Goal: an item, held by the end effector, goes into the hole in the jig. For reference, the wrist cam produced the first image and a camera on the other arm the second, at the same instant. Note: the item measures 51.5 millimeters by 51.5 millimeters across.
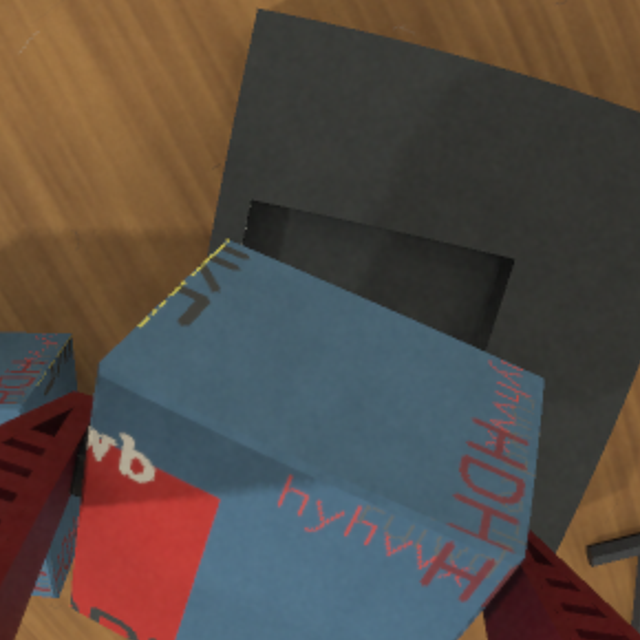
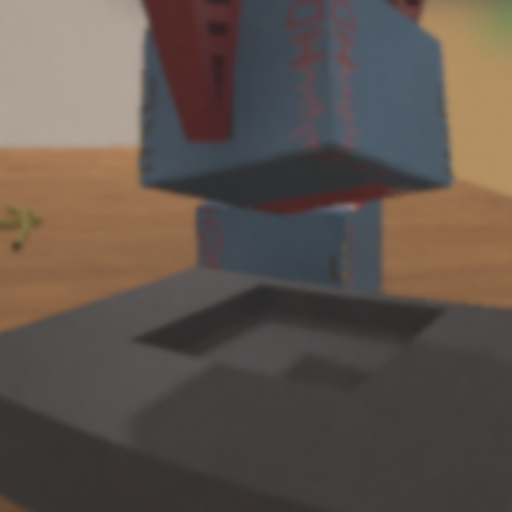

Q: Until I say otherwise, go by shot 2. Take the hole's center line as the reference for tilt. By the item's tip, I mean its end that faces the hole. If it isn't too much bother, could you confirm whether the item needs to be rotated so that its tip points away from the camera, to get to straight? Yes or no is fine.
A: Yes
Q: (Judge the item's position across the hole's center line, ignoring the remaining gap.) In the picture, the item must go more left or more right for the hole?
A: More left
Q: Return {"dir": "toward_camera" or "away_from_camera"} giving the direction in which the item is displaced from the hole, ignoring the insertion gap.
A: {"dir": "away_from_camera"}
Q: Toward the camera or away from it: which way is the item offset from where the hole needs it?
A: Away
